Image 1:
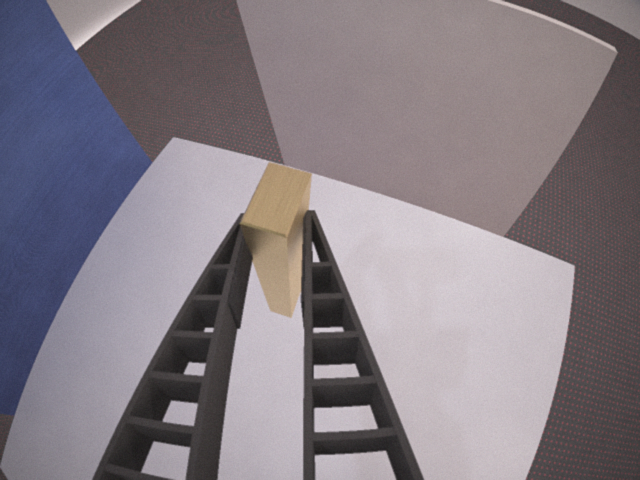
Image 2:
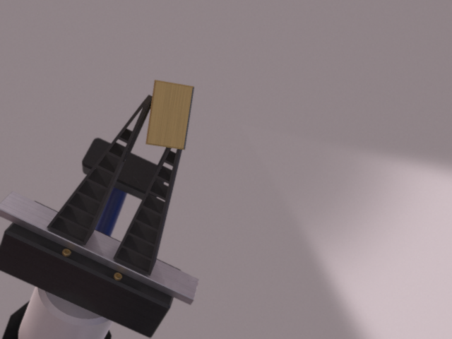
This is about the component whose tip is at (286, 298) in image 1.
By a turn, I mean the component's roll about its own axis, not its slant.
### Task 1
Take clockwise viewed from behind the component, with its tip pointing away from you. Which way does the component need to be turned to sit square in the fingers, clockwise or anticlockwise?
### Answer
Anticlockwise
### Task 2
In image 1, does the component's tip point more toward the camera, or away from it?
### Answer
Away
